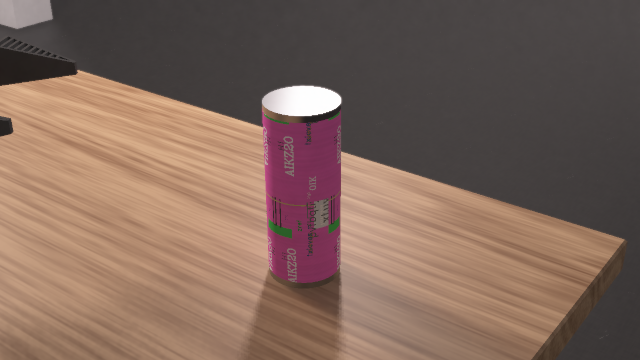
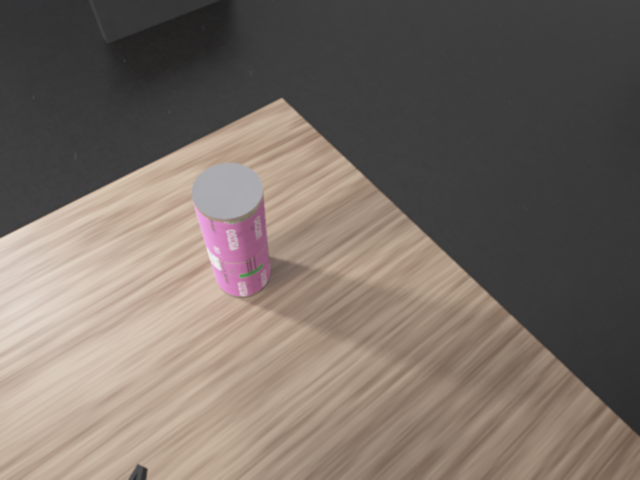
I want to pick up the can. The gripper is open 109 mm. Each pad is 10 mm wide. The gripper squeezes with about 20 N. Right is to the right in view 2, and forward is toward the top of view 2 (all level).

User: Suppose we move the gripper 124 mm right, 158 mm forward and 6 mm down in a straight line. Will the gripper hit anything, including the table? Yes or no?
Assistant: Yes
